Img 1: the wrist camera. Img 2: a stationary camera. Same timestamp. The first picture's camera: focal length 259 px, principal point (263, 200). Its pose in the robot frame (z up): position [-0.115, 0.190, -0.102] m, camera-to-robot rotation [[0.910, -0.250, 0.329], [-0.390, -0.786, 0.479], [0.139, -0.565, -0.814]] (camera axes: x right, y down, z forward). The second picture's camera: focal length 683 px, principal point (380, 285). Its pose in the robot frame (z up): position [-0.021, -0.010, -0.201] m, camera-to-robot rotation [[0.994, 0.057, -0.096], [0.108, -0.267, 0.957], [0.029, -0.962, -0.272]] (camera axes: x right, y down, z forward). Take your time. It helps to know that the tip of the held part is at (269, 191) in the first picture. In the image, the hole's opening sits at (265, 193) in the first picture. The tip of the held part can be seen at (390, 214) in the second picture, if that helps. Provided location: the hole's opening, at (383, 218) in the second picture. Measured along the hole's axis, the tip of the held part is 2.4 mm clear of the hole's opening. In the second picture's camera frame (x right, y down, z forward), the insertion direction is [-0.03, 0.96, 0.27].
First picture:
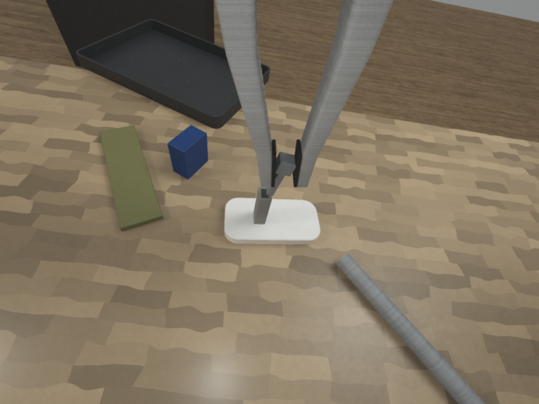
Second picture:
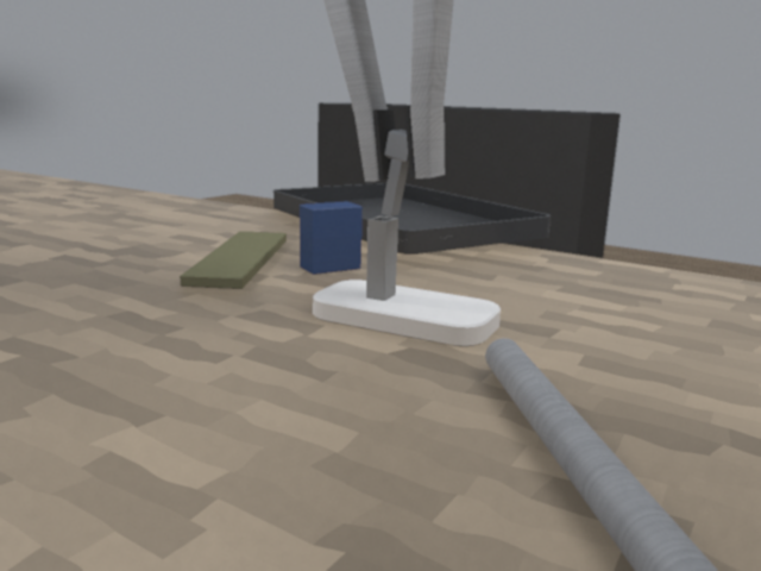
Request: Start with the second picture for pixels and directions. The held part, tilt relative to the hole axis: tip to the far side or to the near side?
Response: Far side
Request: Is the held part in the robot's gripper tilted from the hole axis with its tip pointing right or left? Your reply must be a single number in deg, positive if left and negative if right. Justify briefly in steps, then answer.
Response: Tip at (390, 214)
30 mm back along its center line: (403, 145)
If it were straight, that would be at (392, 144)
The difference has a component of 11.0 px right
At about 2.37 px/mm, that's 11.0 / 2.37 = 4.6 mm
Its rear end leans asin(4.6 / 30) = 9° that way, so its tip points left
Final answer: 9
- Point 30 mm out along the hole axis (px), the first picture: (271, 165)
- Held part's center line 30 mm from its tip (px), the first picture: (285, 164)
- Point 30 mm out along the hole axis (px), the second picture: (385, 149)
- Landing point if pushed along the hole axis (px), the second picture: (389, 219)
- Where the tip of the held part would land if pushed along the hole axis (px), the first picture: (269, 193)
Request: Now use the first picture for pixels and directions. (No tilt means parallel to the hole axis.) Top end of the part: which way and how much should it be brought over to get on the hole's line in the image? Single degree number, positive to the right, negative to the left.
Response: -10°
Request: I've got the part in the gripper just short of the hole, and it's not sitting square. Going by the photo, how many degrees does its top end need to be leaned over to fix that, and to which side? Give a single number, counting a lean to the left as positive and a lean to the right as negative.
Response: 10°
